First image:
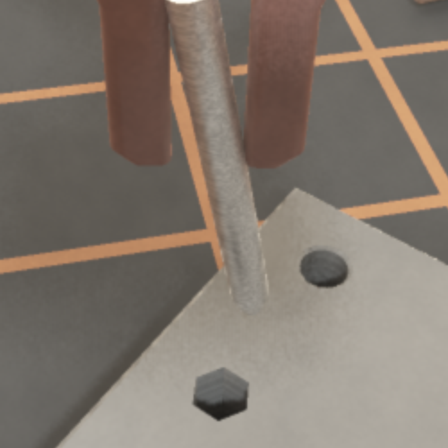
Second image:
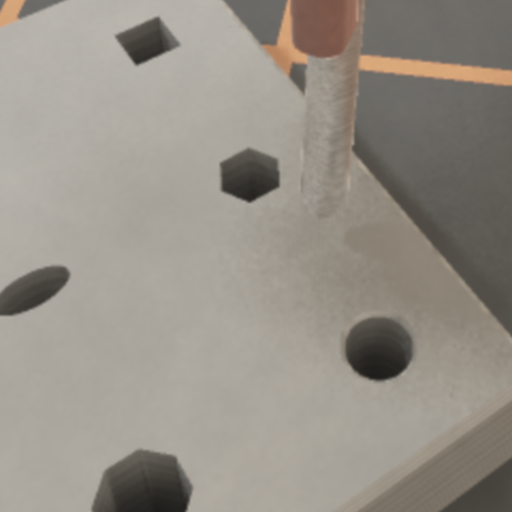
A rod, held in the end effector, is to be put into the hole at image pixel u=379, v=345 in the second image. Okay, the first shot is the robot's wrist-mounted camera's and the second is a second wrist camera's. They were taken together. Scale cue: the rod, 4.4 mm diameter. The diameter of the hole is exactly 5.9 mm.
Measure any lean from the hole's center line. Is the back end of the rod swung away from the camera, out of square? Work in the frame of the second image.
Yes
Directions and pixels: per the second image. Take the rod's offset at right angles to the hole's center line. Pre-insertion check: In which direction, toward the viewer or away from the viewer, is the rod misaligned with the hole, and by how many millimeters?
Away from the viewer, 11.5 mm
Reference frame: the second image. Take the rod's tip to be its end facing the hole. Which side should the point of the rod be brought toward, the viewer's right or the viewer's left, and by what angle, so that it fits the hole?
The viewer's right, 2.8°
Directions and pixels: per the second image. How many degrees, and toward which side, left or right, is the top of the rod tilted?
2.8 degrees, right
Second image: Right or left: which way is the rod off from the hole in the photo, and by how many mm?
Left, 5.2 mm
